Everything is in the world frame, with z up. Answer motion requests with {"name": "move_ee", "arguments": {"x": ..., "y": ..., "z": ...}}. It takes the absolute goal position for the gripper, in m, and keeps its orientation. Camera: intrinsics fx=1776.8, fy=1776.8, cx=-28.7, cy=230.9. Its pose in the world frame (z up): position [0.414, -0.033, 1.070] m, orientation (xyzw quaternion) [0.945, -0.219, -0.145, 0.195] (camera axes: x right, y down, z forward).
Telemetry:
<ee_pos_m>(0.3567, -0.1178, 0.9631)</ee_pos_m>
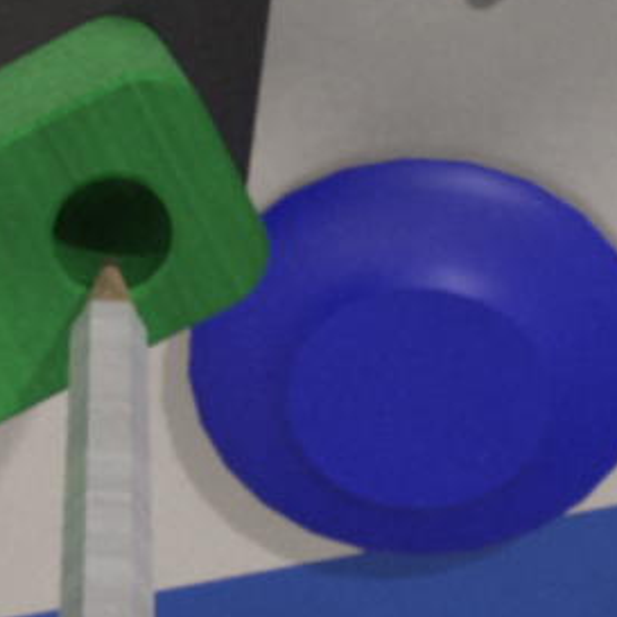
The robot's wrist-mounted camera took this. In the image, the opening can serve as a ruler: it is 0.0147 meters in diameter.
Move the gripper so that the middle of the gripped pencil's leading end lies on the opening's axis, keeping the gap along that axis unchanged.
{"name": "move_ee", "arguments": {"x": 0.3581, "y": -0.1163, "z": 0.9627}}
